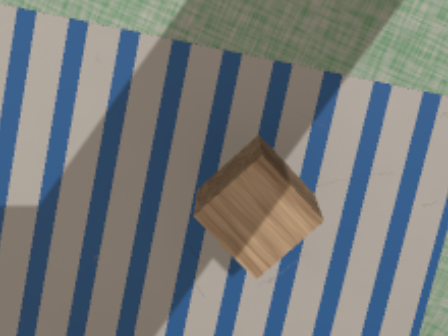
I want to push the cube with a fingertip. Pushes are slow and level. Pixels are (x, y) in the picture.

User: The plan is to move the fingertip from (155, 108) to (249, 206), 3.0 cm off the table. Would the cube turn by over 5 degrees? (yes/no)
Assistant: no
